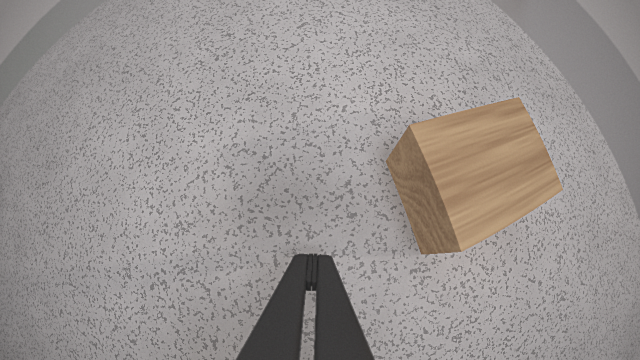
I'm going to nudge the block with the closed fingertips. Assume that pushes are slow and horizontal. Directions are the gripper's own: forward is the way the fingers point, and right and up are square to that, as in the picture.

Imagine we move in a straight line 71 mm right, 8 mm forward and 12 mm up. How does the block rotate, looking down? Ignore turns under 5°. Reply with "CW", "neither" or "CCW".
CCW
